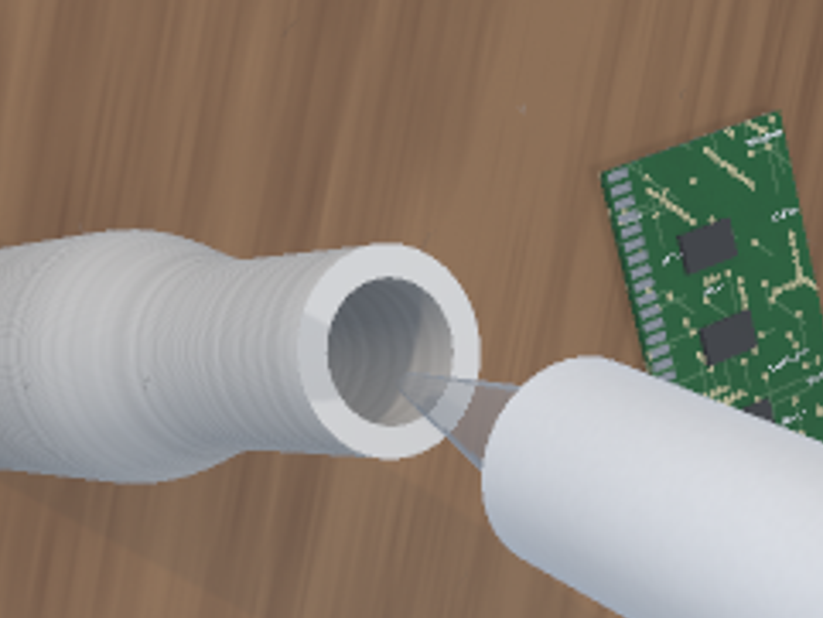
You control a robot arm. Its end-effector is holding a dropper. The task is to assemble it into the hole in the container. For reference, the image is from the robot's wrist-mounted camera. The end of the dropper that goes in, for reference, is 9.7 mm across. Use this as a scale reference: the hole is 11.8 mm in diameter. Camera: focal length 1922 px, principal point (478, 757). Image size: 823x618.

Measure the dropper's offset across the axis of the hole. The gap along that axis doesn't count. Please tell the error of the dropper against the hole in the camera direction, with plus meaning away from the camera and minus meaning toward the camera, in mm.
+1.3 mm
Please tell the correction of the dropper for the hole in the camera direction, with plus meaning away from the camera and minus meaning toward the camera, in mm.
-1.3 mm
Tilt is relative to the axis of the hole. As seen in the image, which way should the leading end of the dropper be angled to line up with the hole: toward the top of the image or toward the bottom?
bottom
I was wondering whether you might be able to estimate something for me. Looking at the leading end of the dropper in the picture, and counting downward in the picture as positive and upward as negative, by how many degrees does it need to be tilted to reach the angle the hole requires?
+13°
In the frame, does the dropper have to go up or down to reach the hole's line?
It has to go up in the frame.
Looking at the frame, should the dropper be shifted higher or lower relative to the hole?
Higher
